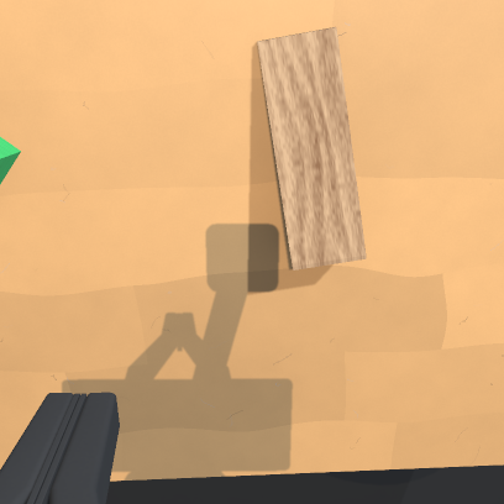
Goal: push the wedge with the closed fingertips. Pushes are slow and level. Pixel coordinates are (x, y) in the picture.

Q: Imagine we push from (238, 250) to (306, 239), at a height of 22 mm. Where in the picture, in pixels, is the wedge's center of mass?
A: (316, 179)

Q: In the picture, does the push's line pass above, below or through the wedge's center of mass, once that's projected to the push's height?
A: Below it

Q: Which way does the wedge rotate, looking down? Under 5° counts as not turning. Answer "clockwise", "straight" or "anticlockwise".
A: anticlockwise
